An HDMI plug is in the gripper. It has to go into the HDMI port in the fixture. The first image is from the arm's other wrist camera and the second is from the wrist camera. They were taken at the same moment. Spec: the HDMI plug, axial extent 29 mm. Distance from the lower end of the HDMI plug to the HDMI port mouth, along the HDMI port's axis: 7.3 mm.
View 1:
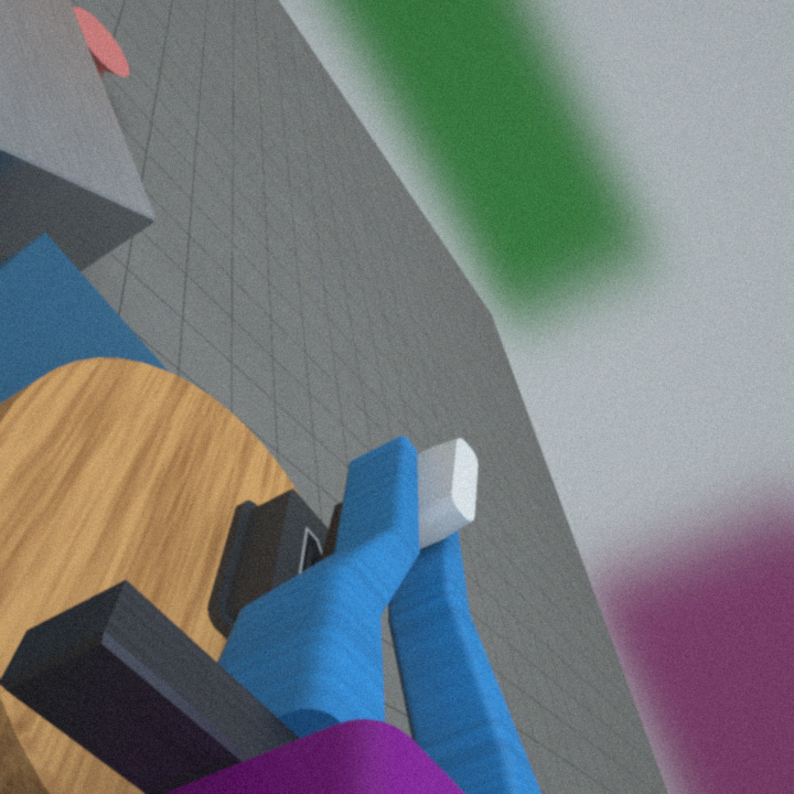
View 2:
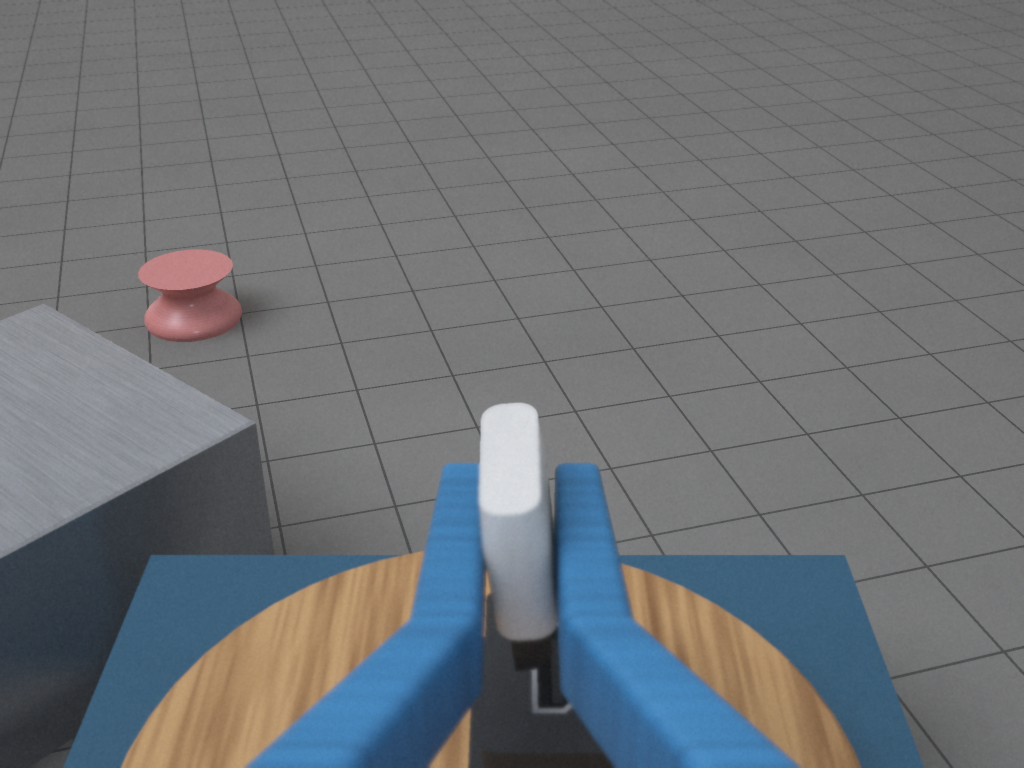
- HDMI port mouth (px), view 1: (311, 565)
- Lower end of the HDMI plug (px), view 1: (334, 539)
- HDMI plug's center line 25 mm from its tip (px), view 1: (444, 487)
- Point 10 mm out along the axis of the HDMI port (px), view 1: (355, 544)
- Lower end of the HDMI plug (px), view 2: (533, 624)
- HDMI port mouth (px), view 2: (556, 665)
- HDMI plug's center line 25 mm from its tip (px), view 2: (513, 483)
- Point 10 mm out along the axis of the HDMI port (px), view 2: (558, 607)
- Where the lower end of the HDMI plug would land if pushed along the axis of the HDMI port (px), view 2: (532, 666)
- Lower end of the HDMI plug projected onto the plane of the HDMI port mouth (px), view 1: (301, 555)
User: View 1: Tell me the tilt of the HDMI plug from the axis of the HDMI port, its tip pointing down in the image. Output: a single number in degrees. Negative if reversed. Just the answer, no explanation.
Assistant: 0
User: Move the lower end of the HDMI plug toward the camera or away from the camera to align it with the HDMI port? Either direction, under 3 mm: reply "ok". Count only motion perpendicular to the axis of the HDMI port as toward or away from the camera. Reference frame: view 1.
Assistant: ok
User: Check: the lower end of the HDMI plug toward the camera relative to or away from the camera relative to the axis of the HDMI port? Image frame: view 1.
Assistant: Toward
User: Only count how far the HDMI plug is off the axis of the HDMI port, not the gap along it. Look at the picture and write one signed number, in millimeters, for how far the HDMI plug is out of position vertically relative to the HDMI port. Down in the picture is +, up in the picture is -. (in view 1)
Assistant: -2.4 mm
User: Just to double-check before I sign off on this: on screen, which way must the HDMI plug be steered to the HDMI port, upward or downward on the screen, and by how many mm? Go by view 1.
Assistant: Downward, 2.4 mm
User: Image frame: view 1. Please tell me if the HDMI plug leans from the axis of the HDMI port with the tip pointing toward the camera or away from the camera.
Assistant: Away
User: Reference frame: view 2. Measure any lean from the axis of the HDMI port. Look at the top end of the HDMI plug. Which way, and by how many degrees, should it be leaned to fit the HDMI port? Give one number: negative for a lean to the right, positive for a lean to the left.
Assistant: -5°
